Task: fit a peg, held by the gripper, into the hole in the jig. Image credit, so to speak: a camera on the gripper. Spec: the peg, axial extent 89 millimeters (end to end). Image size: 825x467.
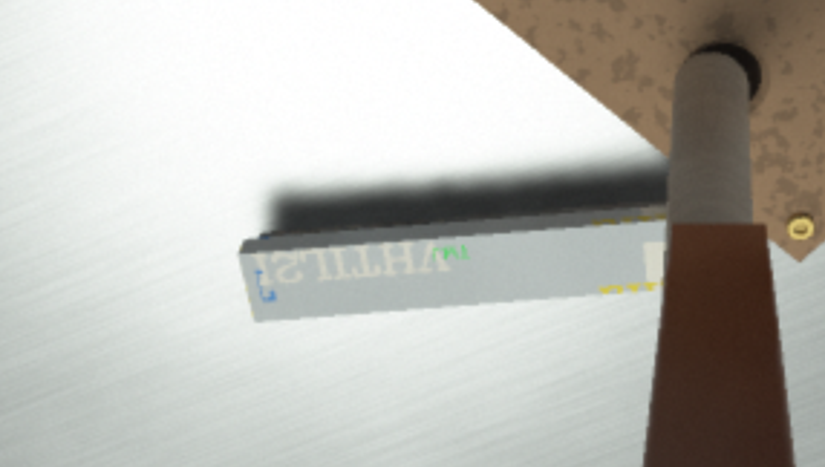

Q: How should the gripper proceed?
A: Swing the peg's tail end 4 degrees right, pivoting on its tip. Shift the peg 0.2 cm right. Then slide it straight in.
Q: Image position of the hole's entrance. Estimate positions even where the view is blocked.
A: [724, 81]
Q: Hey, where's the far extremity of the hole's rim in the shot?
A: [728, 114]
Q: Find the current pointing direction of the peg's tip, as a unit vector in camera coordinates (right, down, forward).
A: [0.00, -0.49, 0.87]
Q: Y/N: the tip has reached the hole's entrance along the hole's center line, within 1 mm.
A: yes
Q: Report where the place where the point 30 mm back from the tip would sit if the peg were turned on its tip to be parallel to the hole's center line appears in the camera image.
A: [723, 185]
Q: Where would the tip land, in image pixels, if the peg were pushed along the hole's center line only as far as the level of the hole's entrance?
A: [710, 84]
